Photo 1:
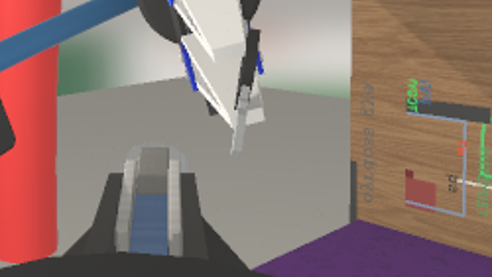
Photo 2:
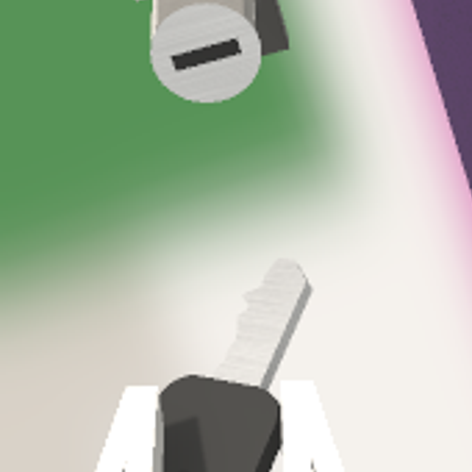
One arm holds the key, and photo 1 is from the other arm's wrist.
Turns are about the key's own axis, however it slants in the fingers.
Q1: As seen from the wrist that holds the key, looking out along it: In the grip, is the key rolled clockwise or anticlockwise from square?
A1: anticlockwise
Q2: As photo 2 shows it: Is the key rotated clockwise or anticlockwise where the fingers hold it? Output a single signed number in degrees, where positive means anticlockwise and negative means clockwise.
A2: 26
